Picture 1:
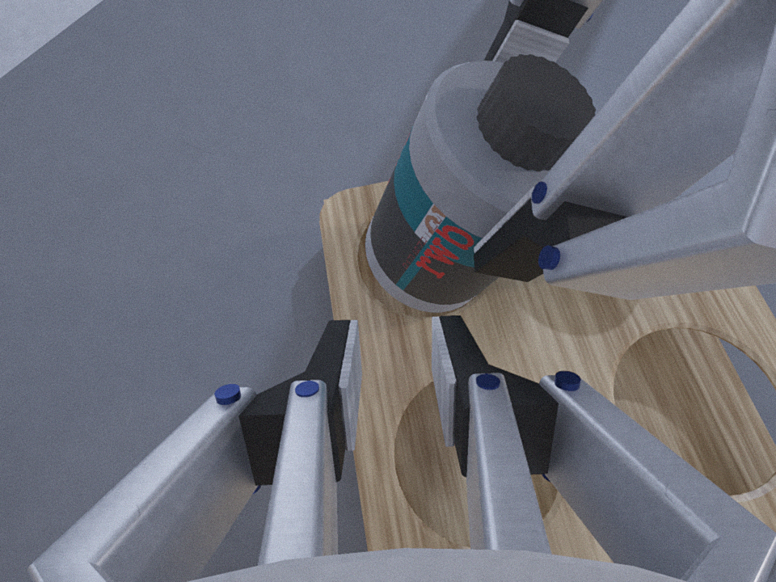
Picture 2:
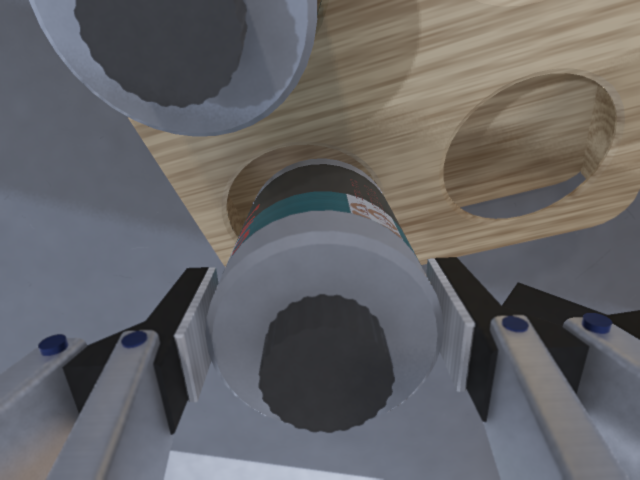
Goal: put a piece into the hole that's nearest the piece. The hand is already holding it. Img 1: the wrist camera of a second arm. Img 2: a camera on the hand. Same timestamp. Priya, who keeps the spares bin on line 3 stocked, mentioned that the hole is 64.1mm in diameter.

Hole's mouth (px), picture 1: (424, 252)
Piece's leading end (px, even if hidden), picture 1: (425, 254)
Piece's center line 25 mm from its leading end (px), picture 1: (448, 225)
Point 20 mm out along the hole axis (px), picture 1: (425, 229)
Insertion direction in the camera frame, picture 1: [0.06, 0.37, 0.93]
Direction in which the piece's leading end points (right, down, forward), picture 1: [-0.28, 0.37, 0.89]
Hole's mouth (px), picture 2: (304, 214)
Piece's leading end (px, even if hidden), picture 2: (320, 227)
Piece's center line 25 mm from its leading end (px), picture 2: (321, 253)
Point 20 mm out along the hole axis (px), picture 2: (305, 248)
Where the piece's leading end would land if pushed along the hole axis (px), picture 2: (319, 212)
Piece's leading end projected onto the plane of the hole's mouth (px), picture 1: (425, 263)
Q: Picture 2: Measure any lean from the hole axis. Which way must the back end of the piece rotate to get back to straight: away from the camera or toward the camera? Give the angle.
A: Away from the camera, 20°
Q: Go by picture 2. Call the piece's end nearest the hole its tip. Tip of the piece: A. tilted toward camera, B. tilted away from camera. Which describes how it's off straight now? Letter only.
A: B
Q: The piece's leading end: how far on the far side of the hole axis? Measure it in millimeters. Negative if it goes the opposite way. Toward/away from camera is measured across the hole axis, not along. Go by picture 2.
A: -0.4
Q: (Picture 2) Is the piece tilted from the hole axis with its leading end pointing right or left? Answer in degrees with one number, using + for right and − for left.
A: 1
